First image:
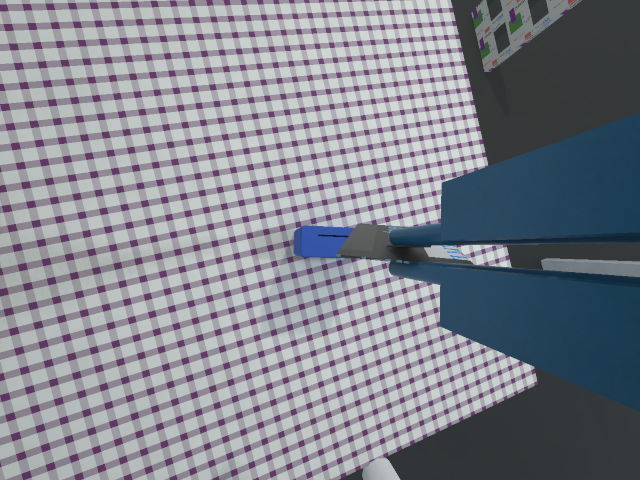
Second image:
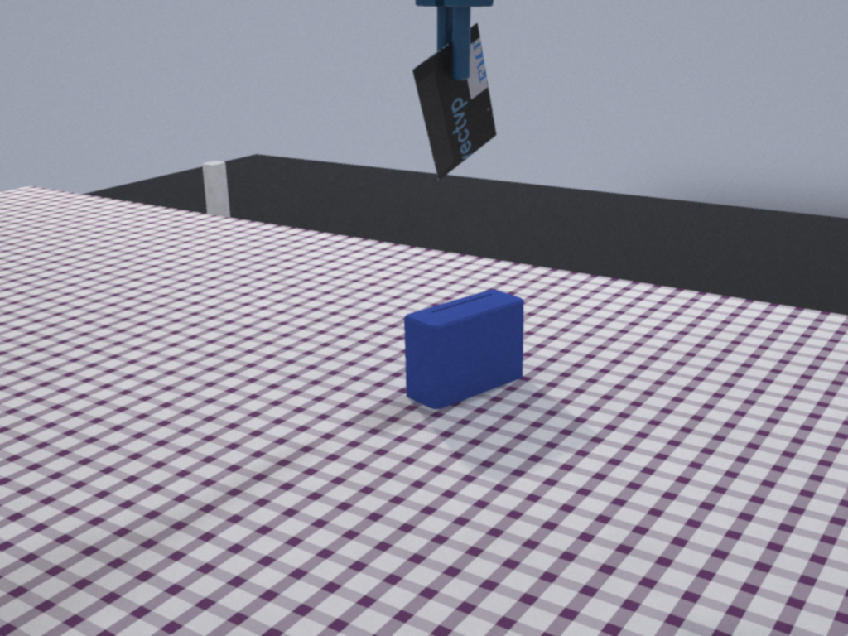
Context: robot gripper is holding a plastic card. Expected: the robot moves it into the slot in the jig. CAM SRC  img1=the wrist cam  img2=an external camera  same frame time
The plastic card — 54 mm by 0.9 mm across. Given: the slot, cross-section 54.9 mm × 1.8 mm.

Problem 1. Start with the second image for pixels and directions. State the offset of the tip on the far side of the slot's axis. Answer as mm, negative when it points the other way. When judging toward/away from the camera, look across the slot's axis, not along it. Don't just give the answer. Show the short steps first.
The second image: tip at (467, 157), slot at (462, 303)
The first image: tip at (395, 226), slot at (342, 236)
Let g be the gap along the axis, d the offset away from the second image's camera, and s the offset to the right in the second image
s ≈ 4.2 mm
In the second image it looks 95.3 mm out along the axis: 0.95 g + 0.32 d = 95.3
In the first image it looks 38.6 mm out along the axis: 0.31 g + 0.76 d + 0.57 s = 38.6
Solving: g = 97.7 mm, d = 7.8 mm
=> 7.8
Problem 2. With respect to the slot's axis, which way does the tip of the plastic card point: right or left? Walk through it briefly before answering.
Tip at (467, 157)
50 mm back along its center line: (455, 95)
If it were straight, that would be at (467, 79)
The difference has a component of 12.0 px left
At about 1.6 px/mm, that's 12.0 / 1.6 = 7.5 mm
Its rear end leans asin(7.5 / 50) = 9° that way, so its tip points right
=> right
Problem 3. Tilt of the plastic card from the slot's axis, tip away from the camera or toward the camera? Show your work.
If it were straight, the plastic card would be seen about 80° from end-on
It's seen about 50° from end-on
Its rear end leans 80 - 50 = 30° toward the camera, so its tip points away from the camera
=> away
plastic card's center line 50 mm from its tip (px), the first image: (398, 241)
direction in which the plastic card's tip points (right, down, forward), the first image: [0.25, -0.22, 0.94]
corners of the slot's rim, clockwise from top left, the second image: (431, 311), (490, 294), (491, 294), (433, 312)
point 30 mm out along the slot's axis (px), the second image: (462, 260)
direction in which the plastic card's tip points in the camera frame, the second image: [0.19, 0.64, 0.75]
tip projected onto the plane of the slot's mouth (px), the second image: (468, 299)
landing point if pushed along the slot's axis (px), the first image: (349, 234)
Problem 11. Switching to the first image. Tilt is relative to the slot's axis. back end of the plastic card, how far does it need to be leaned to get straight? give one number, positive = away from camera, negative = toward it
+29°
